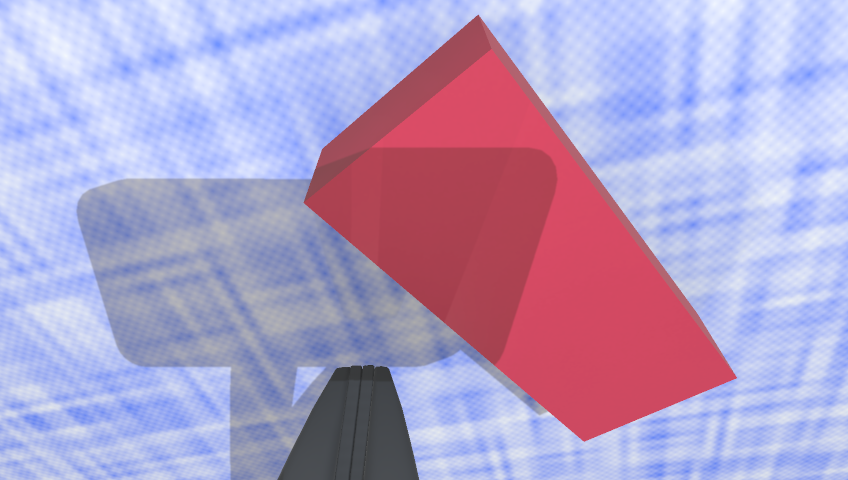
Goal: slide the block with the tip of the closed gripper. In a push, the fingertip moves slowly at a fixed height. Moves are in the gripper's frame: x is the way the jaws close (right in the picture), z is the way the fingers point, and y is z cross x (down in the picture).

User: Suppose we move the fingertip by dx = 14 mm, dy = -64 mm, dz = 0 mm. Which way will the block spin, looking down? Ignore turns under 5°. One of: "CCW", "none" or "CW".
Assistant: CW
